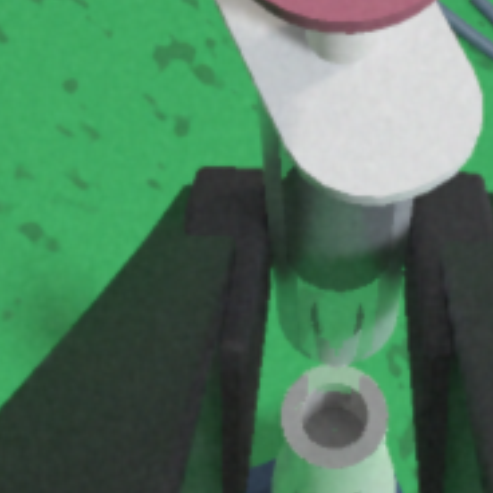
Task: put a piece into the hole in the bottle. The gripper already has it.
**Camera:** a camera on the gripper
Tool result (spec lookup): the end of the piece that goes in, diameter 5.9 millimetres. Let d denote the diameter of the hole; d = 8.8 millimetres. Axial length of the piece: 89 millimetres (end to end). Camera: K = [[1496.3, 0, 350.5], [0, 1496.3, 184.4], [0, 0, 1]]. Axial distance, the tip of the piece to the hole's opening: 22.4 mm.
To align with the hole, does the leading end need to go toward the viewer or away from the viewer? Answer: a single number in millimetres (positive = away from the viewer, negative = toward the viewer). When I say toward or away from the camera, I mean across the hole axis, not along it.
-2.0

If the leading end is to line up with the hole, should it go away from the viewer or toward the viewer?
toward

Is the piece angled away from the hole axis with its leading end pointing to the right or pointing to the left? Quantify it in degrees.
0°
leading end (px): (336, 348)
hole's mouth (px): (334, 415)
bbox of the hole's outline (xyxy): [300, 383, 368, 449]
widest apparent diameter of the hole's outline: 68 px
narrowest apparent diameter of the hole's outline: 66 px
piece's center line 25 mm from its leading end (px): (337, 273)
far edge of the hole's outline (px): (335, 383)
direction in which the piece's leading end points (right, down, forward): [-0.01, 0.40, 0.91]
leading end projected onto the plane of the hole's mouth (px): (335, 400)
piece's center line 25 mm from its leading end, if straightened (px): (337, 273)
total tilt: 0°
